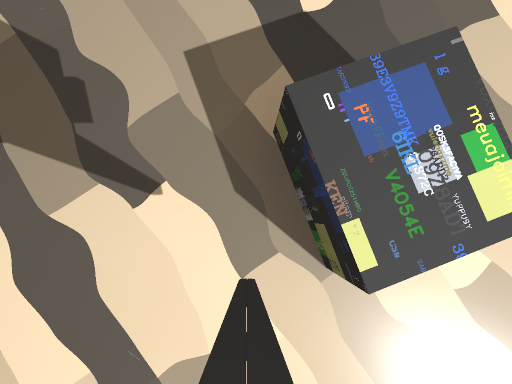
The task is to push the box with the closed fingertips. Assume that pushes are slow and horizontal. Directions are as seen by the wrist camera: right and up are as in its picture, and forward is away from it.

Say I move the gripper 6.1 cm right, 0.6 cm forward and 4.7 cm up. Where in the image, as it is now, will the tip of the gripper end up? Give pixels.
(380, 176)

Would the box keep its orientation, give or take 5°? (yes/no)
yes
